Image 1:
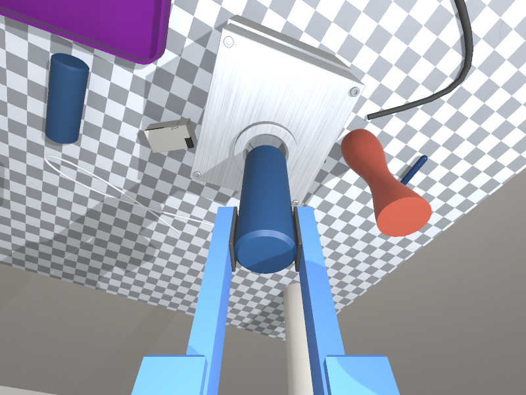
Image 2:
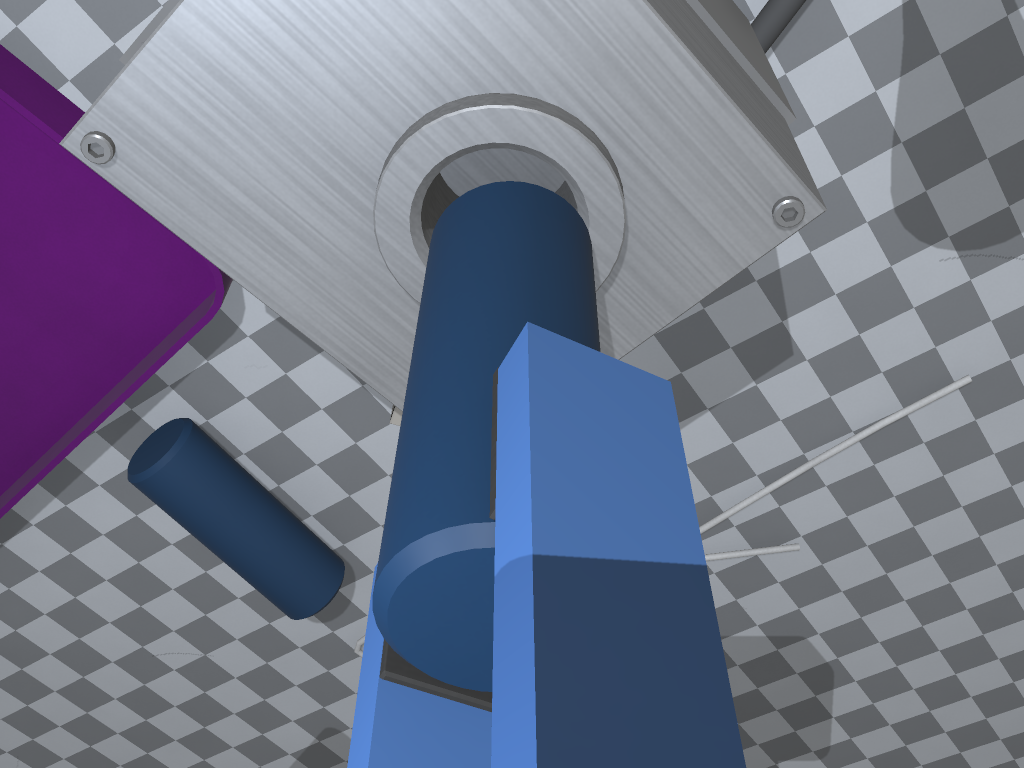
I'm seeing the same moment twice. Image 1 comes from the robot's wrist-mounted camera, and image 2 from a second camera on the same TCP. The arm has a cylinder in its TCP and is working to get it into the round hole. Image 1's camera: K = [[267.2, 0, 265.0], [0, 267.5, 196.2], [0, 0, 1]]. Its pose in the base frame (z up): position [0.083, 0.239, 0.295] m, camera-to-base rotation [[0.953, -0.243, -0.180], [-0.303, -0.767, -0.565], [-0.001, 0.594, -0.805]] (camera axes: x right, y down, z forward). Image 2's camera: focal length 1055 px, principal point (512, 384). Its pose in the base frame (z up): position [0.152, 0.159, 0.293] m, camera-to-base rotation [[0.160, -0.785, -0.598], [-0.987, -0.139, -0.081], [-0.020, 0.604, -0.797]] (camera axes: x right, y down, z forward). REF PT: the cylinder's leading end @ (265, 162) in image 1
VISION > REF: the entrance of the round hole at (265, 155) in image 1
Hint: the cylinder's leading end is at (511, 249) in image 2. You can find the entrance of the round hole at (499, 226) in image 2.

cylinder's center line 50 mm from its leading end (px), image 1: (265, 204)
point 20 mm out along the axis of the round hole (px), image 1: (265, 168)
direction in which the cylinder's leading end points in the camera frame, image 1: [0.00, -0.59, 0.80]
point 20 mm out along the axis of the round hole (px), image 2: (496, 281)
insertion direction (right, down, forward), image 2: [0.02, -0.60, 0.80]
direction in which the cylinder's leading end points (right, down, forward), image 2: [0.02, -0.60, 0.80]
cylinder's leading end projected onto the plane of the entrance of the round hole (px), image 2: (511, 233)
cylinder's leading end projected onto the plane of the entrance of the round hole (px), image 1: (265, 158)

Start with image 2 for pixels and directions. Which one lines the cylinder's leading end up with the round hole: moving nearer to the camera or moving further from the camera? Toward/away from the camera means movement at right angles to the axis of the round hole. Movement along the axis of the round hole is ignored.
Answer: nearer

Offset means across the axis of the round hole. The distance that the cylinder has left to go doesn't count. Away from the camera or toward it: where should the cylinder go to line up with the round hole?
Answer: Toward it

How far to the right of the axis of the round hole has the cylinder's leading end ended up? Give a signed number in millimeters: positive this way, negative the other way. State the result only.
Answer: 2.4

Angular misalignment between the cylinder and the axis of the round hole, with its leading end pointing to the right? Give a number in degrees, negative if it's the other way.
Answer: 0

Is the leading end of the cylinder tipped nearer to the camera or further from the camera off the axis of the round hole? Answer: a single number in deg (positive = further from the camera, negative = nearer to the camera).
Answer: 0
